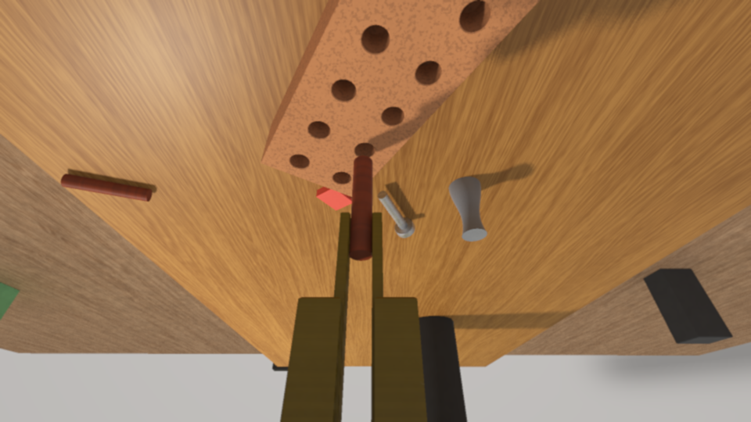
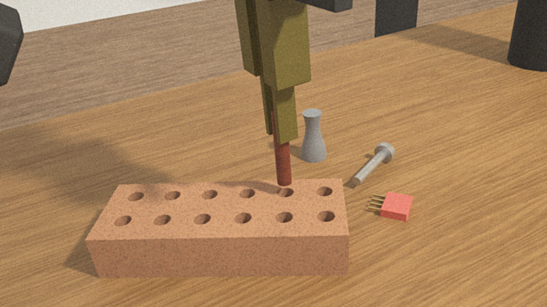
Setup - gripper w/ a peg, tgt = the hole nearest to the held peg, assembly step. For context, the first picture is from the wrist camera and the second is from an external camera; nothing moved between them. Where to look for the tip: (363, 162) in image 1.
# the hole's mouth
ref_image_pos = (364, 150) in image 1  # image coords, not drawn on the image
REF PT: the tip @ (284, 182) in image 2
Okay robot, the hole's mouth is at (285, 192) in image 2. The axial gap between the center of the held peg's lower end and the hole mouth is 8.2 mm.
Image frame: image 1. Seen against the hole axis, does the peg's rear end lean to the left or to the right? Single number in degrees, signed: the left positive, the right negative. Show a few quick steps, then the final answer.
Tip at (363, 162)
50 mm back along its center line: (360, 255)
If it were straight, that would be at (360, 255)
The difference has a component of 0.0 px to the right
At about 2.55 px/mm, that's 0.0 / 2.55 = 0.0 mm
Its rear end leans asin(0.0 / 50) = 0° that way
So: 0
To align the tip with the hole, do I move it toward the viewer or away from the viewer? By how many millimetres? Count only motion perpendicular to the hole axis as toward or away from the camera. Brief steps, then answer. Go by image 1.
Image 1: tip at (363, 162), hole at (364, 150)
Image 2: tip at (284, 182), hole at (285, 192)
Let g be the gap along the axis, d the offset away from image 1's camera, and s the offset to the right in image 1
s ≈ -0.7 mm
In image 1 it looks 5.5 mm out along the axis: 0.7 g + 0.72 d = 5.5
In image 2 it looks 0.0 mm across the axis (right is positive): 0.91 d - 0.42 s = 0.0
Solving: g = 8.2 mm, d = -0.3 mm
So: 0.3 mm away
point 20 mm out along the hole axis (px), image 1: (364, 181)
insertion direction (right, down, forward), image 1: [0.00, -0.82, 0.58]
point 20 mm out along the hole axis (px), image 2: (283, 165)
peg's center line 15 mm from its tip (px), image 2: (282, 161)
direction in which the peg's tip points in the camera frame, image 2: [0.07, 0.86, 0.51]
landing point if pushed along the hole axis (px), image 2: (285, 192)
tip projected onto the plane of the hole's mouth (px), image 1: (363, 150)
